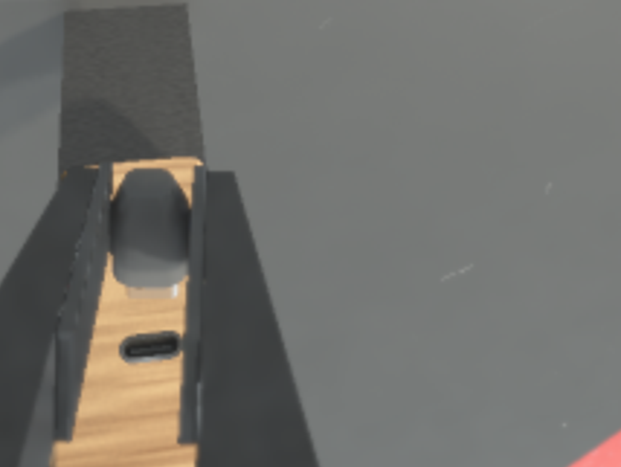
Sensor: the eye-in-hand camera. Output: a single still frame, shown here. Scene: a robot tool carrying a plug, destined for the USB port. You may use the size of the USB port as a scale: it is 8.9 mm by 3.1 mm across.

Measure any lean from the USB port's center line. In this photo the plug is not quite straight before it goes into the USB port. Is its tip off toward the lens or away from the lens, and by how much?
Toward the lens, 3.8°
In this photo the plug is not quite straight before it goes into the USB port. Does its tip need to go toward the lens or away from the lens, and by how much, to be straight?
Away from the lens, 3.8°
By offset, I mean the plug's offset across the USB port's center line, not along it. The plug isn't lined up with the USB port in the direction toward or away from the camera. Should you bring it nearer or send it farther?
Nearer
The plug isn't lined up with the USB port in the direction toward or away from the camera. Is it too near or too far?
Too far
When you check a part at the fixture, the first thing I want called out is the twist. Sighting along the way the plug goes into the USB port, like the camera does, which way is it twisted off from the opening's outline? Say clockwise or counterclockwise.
clockwise
